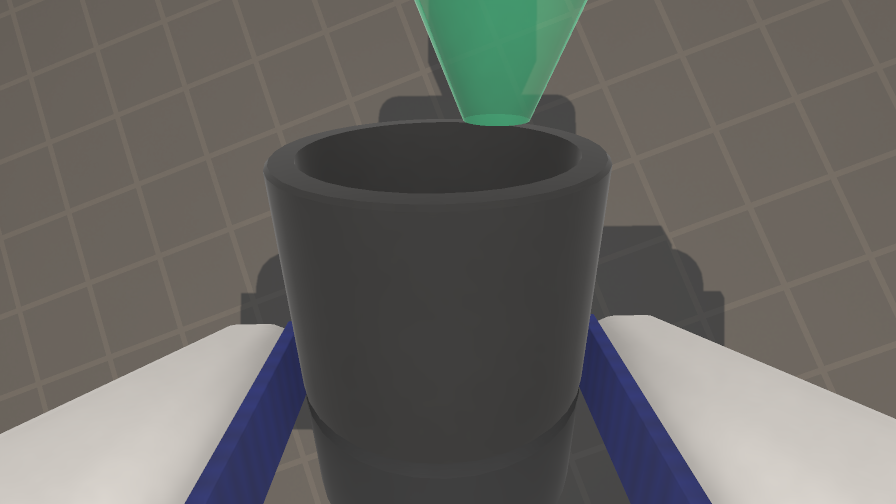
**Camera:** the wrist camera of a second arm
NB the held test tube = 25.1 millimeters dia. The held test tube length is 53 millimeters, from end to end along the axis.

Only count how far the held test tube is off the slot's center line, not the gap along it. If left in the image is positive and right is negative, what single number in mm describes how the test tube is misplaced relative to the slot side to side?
-5.6 mm
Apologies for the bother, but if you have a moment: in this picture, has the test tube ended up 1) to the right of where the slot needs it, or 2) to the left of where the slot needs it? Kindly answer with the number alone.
1
